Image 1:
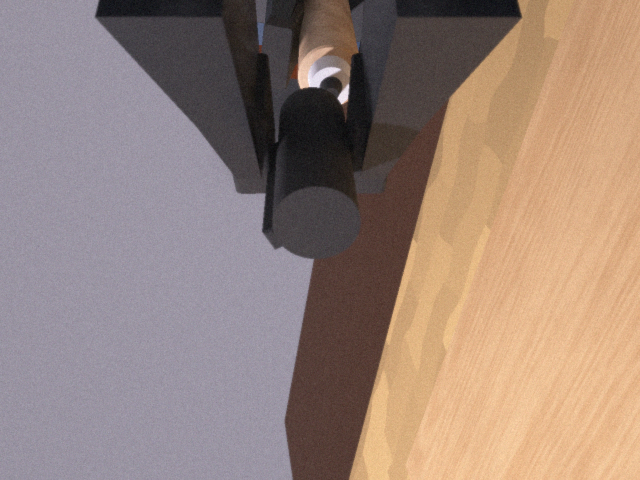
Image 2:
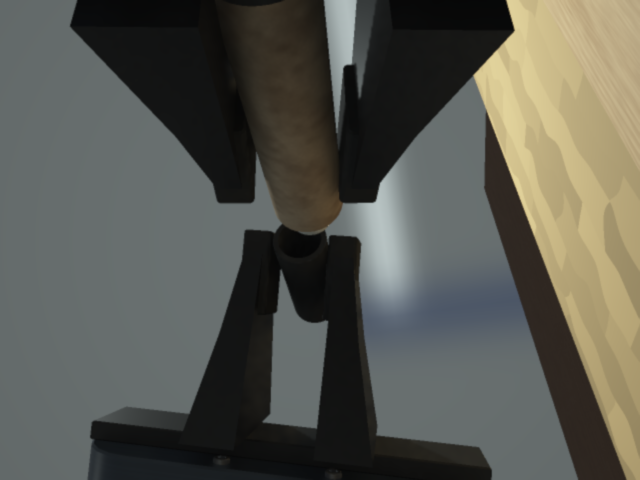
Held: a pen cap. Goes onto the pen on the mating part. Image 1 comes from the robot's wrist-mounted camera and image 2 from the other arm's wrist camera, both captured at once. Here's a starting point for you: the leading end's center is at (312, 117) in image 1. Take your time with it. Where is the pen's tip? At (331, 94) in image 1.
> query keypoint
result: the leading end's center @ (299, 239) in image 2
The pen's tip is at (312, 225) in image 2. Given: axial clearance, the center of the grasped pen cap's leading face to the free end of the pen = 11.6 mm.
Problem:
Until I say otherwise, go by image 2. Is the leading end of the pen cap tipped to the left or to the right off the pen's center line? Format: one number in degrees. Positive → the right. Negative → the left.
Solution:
0
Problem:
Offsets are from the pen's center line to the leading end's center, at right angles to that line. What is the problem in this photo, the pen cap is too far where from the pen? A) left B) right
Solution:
A
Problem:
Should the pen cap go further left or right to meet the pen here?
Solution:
right
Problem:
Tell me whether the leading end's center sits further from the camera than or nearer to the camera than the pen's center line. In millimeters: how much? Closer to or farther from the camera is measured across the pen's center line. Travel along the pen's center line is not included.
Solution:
further, 3.0 mm
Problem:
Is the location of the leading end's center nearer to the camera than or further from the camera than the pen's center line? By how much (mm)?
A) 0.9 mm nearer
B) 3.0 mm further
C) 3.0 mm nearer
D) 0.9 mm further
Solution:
B
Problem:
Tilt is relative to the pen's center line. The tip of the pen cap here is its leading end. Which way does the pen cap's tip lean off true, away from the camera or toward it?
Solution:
Away
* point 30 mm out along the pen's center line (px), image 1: (335, 147)
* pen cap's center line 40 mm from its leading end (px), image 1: (315, 199)
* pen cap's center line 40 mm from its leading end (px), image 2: (313, 292)
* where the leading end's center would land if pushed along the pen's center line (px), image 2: (295, 220)
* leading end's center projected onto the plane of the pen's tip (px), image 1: (311, 99)
